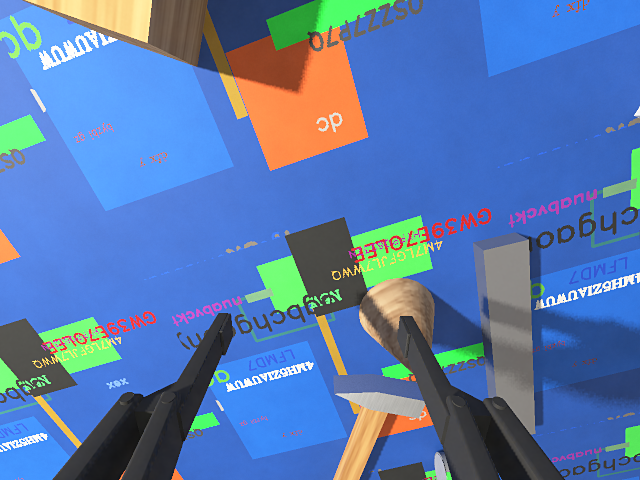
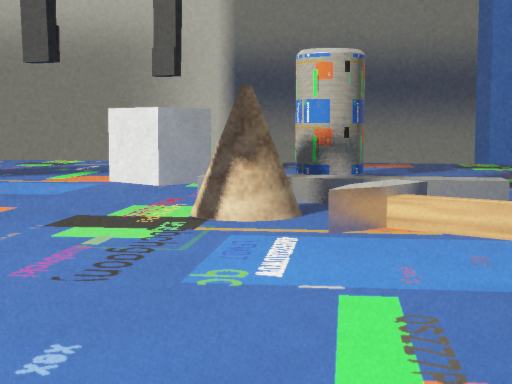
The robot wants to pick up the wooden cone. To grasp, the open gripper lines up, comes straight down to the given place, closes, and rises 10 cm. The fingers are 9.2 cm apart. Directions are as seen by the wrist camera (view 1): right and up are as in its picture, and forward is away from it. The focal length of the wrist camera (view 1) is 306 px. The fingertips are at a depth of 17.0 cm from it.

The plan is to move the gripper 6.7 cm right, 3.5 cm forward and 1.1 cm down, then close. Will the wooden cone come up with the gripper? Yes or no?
No

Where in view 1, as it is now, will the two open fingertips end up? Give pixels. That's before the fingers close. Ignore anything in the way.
(348, 326) and (485, 328)

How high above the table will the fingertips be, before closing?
4.9 cm

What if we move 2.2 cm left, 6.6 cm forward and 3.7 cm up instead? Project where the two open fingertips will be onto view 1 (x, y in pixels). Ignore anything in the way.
(227, 252) and (347, 254)

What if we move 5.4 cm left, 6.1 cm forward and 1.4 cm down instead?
(184, 320) and (306, 322)
